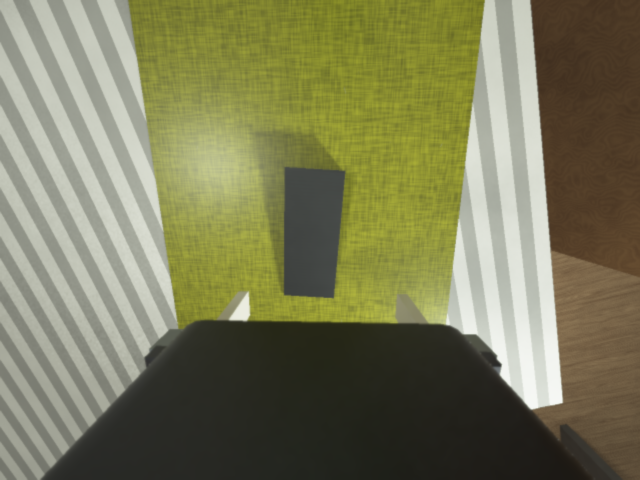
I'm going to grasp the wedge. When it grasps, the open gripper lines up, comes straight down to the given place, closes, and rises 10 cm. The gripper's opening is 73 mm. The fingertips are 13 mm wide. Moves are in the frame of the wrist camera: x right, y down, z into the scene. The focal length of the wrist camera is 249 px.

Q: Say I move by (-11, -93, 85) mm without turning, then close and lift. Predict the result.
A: It's held firmly, and lifts cleanly.
